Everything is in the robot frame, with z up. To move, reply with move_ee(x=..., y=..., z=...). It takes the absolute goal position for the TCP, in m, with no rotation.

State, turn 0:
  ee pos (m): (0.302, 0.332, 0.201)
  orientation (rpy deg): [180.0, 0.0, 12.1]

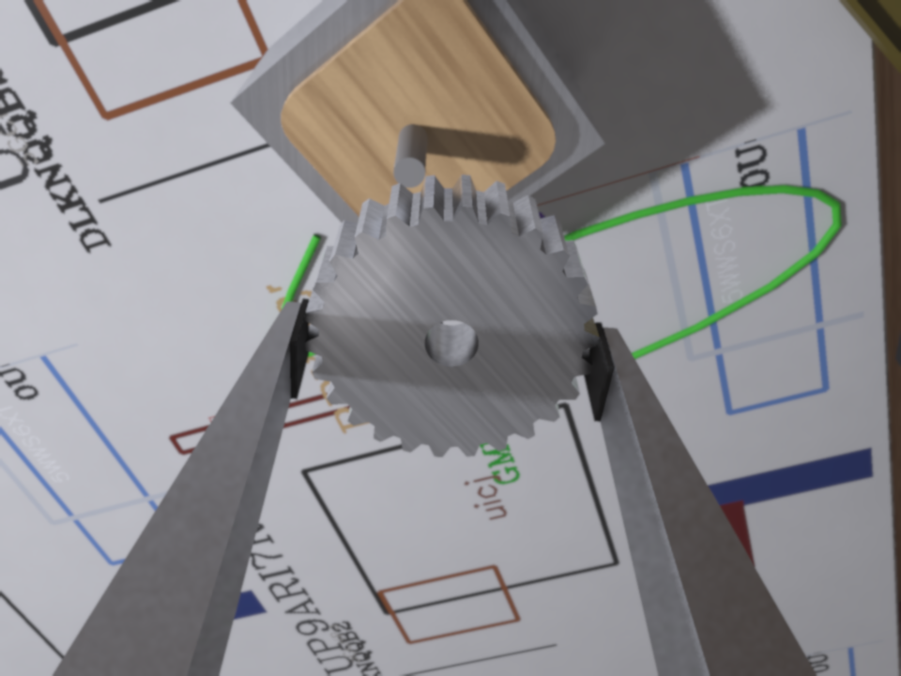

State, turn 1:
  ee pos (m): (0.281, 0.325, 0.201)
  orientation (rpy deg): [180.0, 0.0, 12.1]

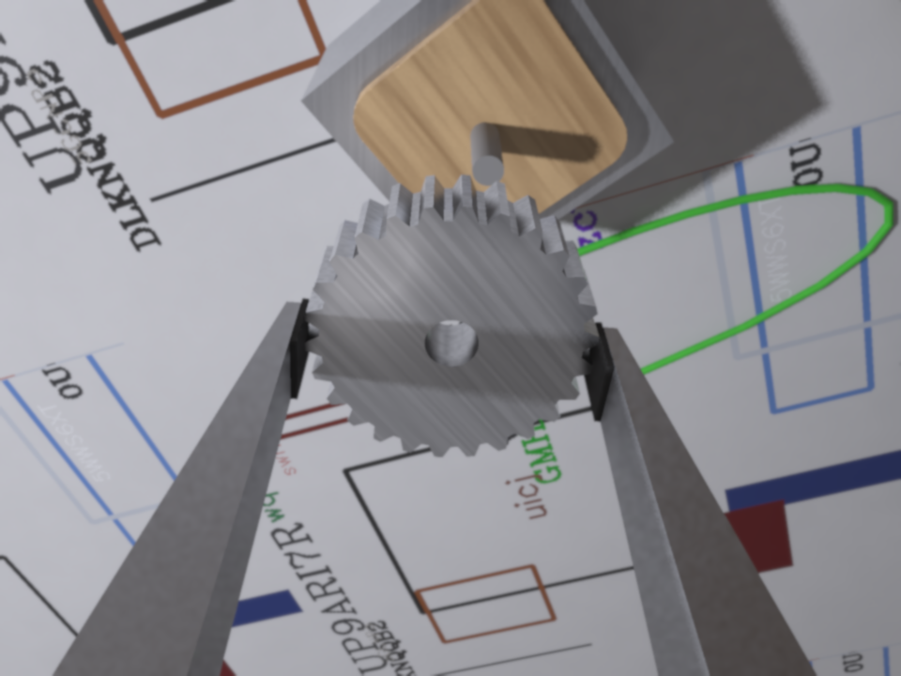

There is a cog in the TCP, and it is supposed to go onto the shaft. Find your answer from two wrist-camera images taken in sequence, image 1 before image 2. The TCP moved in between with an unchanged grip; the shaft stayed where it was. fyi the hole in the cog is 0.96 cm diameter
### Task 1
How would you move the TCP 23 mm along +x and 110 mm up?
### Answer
move_ee(x=0.304, y=0.325, z=0.311)
